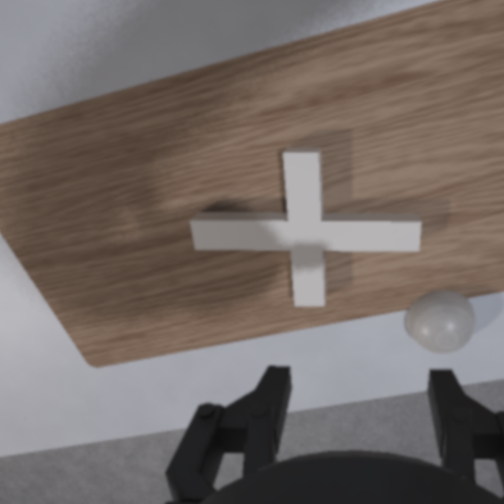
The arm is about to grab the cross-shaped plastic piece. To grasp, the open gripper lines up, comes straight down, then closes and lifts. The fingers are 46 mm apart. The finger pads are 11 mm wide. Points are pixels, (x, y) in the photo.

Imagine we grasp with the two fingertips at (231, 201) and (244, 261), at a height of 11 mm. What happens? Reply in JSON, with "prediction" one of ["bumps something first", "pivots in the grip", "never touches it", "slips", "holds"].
{"prediction": "holds"}
